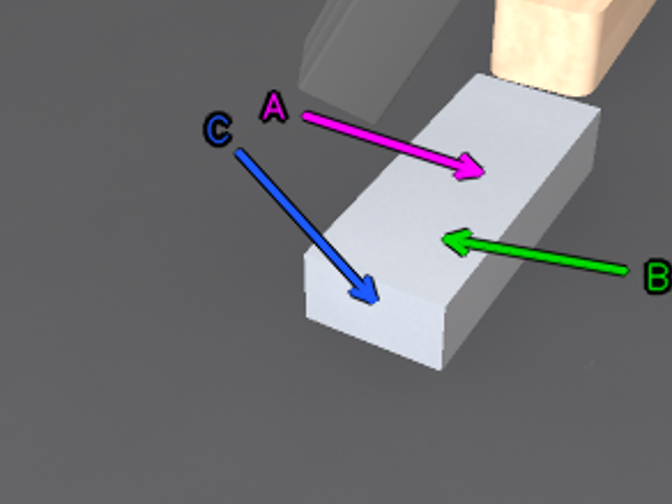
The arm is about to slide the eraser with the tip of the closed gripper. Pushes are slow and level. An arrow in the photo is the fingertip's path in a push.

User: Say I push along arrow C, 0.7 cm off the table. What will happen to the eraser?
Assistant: It slides, and turns counterclockwise by about 30° (seen from above).
